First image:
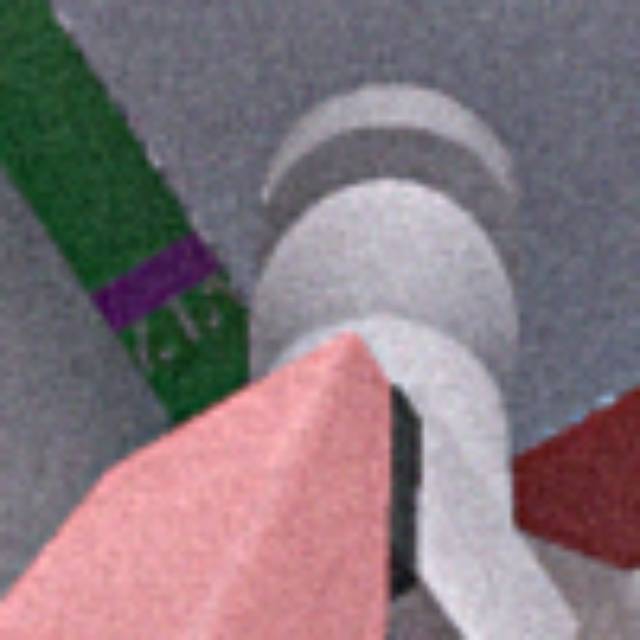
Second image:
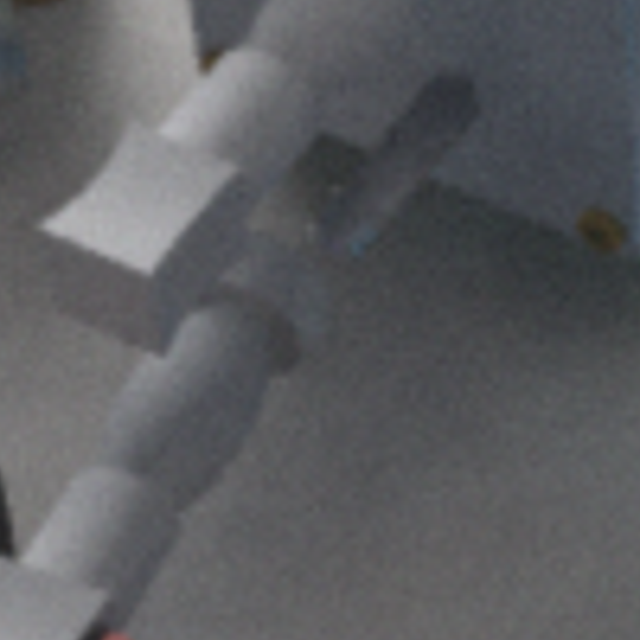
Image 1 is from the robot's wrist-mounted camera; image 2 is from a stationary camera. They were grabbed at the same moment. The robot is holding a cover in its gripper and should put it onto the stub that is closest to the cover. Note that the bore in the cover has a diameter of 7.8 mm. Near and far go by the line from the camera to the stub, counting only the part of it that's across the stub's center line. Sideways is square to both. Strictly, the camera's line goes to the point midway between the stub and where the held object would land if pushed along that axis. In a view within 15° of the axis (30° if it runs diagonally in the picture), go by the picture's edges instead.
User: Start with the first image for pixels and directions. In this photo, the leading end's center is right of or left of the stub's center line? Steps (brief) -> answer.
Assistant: Leading end at [391, 207], stub at [427, 236]
Gap along the axis ≈ 5.3 mm
Pushed straight on, it lands at [395, 190]
Its miss has a component of 32.2 px left
Scale that way ≈ 14.56 px/mm
Offset = 32.2 / 14.56 = 2.2 mm
Final answer: left
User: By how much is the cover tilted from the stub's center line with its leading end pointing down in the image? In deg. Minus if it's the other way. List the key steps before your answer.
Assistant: Leading end at [391, 207]
20 mm back along its center line: [384, 317]
If it were straight, that would be at [374, 281]
The difference has a component of 36.2 px down in the image
At about 16.24 px/mm, that's 36.2 / 16.24 = 2.2 mm
Its tail end leans asin(2.2 / 20) = 6° that way, so its leading end points up in the image
Final answer: -6
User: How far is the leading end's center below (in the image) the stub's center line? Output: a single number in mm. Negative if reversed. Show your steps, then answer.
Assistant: Leading end at [391, 207], stub at [427, 236]
Gap along the axis ≈ 5.3 mm
Pushed straight on, it lands at [395, 190]
Its miss has a component of 45.0 px up in the image
Scale that way ≈ 14.32 px/mm
Offset = 45.0 / 14.32 = 3.1 mm
Final answer: -3.1
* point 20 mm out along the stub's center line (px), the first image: [414, 310]
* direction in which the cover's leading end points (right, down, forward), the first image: [0.06, -0.45, 0.89]
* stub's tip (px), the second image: [322, 257]
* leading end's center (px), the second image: [272, 274]
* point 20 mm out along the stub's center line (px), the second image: [232, 365]
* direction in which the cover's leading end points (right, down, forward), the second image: [0.33, -0.74, 0.58]
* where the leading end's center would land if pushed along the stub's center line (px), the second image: [295, 246]
